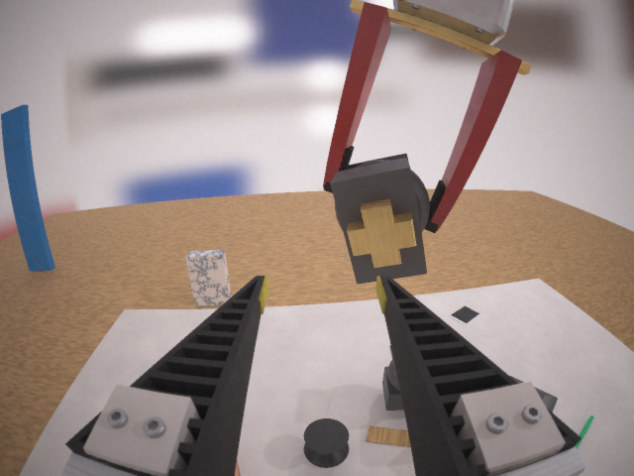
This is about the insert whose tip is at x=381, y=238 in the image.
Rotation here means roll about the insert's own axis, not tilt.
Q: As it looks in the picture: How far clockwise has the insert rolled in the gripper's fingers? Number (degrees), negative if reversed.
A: -31.7
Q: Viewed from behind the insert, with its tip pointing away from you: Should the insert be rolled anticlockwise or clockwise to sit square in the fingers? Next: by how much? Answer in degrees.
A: Anticlockwise, 31.7°
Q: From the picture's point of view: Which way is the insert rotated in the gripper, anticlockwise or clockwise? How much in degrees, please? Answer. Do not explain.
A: Anticlockwise, 31.7°
